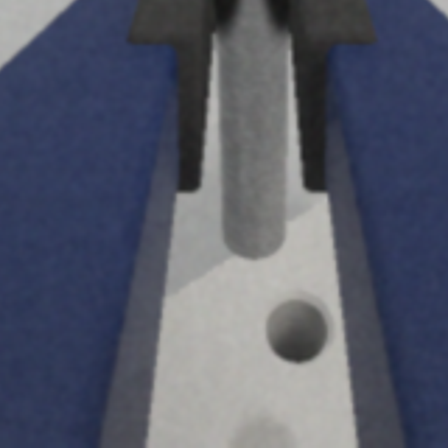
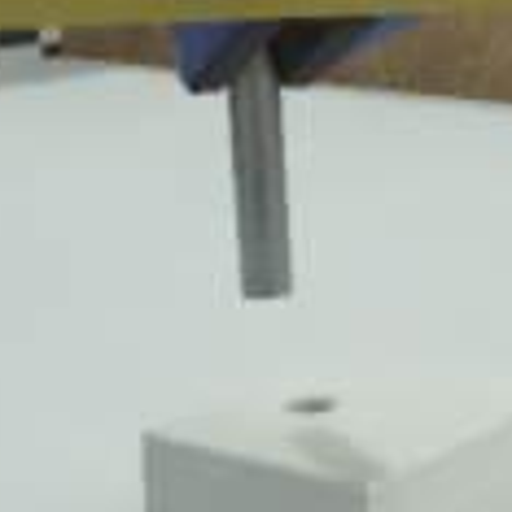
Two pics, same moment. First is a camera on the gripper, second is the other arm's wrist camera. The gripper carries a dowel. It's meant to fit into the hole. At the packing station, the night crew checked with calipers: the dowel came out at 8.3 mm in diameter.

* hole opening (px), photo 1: [296, 327]
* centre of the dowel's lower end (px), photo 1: [254, 231]
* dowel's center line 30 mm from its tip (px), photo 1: [252, 52]
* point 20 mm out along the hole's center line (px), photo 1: [300, 243]
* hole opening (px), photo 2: [309, 403]
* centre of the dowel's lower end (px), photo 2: [267, 294]
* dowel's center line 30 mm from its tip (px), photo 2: [254, 106]
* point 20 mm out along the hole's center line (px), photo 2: [307, 284]
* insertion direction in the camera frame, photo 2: [-0.01, 0.95, 0.31]
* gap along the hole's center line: 18.3 mm
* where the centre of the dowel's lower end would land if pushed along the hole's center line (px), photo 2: [269, 402]
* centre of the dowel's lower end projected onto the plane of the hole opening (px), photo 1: [254, 307]

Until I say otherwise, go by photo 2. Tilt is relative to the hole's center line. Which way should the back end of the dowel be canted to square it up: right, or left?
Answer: It should be canted right.

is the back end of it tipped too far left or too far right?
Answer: left

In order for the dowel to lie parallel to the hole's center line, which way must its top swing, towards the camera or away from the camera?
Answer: towards

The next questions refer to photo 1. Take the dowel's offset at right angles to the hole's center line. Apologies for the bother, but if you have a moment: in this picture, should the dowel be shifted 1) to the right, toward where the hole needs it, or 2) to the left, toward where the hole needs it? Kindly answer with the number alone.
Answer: 1
